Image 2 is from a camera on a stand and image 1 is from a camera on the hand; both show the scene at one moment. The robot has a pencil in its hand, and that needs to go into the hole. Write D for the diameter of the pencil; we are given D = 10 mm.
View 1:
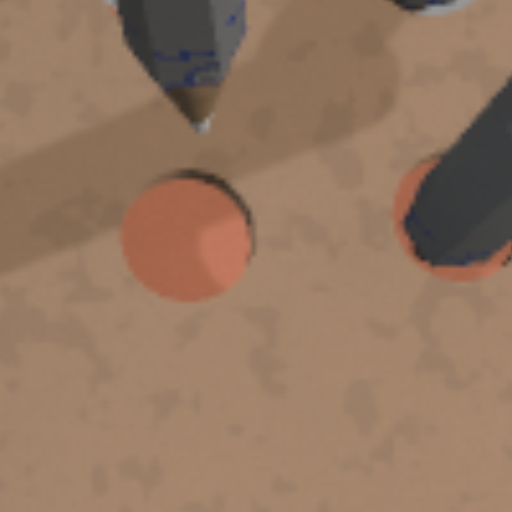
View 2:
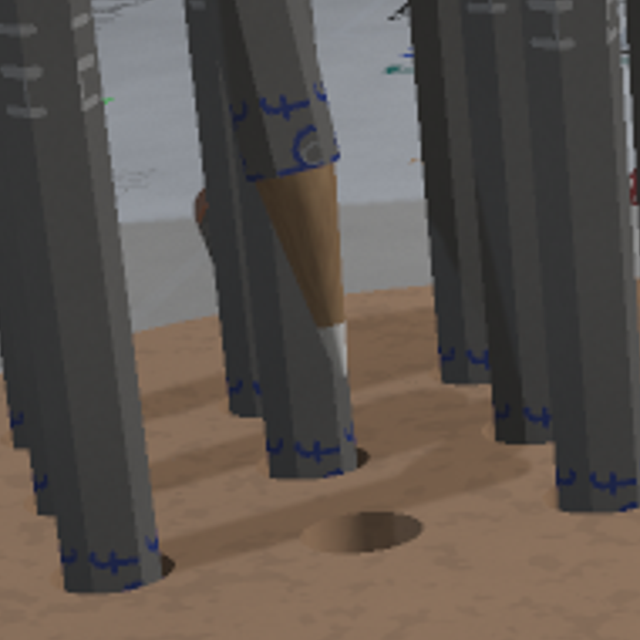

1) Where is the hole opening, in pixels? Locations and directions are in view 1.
(187, 235)
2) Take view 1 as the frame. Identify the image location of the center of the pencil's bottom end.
(201, 128)
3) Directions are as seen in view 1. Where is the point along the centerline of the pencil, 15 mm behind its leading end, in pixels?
(191, 66)
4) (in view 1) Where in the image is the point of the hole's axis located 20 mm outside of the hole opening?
(201, 199)
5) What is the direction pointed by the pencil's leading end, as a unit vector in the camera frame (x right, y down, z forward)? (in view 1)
[0.13, 0.35, 0.93]
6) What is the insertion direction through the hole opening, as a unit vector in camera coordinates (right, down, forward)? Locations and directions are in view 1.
[0.01, 0.20, 0.98]
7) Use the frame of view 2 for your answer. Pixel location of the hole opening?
(361, 532)
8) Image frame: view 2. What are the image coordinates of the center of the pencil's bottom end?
(342, 375)
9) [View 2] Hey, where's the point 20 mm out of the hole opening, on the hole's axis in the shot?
(343, 345)
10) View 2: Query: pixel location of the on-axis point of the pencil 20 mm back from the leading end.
(298, 186)
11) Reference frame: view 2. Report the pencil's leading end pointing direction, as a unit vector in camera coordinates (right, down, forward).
[0.23, 0.95, 0.20]
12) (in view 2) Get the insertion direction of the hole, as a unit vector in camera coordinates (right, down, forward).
[0.09, 0.94, 0.33]
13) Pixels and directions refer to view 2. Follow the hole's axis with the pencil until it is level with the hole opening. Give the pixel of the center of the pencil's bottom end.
(356, 510)
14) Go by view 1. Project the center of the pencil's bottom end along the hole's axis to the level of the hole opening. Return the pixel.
(190, 158)
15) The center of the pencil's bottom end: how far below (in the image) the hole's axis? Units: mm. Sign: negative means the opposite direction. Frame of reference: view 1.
-7.4
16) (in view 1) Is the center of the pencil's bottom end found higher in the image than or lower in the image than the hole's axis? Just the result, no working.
higher
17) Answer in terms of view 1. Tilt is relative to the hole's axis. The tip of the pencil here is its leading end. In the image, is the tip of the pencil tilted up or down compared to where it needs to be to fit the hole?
down
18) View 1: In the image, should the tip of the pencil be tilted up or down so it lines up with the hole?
up
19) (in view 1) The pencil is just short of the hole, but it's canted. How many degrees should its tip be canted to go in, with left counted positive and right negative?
+7°
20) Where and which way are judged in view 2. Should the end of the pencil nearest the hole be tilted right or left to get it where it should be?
left
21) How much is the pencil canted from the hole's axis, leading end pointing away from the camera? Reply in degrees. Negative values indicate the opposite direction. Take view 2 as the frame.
-8
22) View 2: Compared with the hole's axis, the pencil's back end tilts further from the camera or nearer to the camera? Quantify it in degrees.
further, 8 deg
